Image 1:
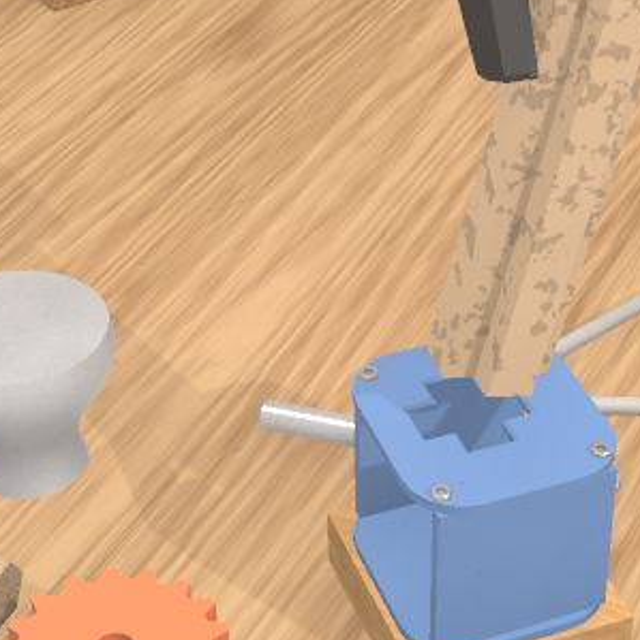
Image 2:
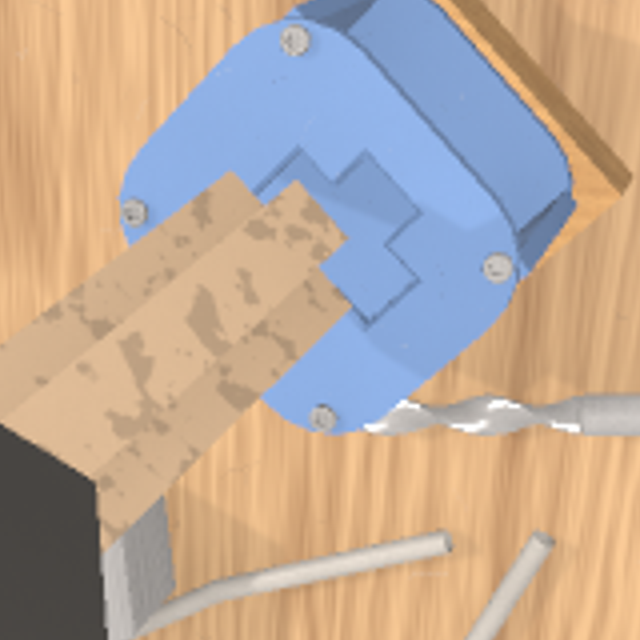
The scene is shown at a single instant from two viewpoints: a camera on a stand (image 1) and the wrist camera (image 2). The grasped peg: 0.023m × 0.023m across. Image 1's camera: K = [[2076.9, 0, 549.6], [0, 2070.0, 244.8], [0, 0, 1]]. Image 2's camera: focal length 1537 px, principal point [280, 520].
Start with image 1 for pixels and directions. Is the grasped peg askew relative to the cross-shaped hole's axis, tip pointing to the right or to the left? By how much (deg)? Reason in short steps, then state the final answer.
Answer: Tip at [486, 362]
50 mm back along its center line: [554, 146]
If it were straight, that would be at [495, 152]
The difference has a component of 59.1 px to the right
At about 5.34 px/mm, that's 59.1 / 5.34 = 11.1 mm
Its rear end leans asin(11.1 / 50) = 13° that way, so its tip points to the left
So: Left, 13°

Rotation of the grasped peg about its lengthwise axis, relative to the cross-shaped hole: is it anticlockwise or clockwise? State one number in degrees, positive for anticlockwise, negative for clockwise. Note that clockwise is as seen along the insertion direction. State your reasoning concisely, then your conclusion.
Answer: Across its tip, its midline runs from [434, 363] to [537, 361]
Matched to the cross-shaped hole, that would run from [434, 364] to [536, 361]
So it's rolled about 1° clockwise
So: -1

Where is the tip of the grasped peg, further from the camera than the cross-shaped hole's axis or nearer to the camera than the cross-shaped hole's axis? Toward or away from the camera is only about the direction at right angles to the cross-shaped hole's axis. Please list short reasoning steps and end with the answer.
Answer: Image 1: tip at [486, 362], cross-shaped hole at [469, 409]
Image 2: tip at [270, 258], cross-shaped hole at [331, 240]
Let g be the gap along the axis, d the offset away from image 1's camera, and s the offset to the right in image 1
s ≈ 3.1 mm
In image 1 it looks 9.5 mm out along the axis: 0.77 g + 0.64 d = 9.5
In image 2 it looks -3.3 mm across the axis (down is positive): 0.93 d - 0.37 s = -3.3
Solving: g = 14.3 mm, d = -2.3 mm
So: Nearer

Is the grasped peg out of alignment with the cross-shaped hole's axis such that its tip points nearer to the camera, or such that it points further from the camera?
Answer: Nearer
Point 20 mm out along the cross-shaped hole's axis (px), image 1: [472, 332]
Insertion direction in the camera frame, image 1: [-0.05, 0.82, 0.57]
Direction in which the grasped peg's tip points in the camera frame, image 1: [-0.27, 0.85, 0.46]
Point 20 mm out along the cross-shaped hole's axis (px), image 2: [283, 281]
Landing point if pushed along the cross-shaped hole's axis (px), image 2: [306, 230]
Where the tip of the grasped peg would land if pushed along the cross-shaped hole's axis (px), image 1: [484, 417]

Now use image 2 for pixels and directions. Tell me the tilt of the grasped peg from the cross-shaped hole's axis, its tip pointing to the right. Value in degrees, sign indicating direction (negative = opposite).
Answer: 10

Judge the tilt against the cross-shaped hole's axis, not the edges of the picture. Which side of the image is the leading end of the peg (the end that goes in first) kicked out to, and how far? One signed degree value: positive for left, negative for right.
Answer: -10°
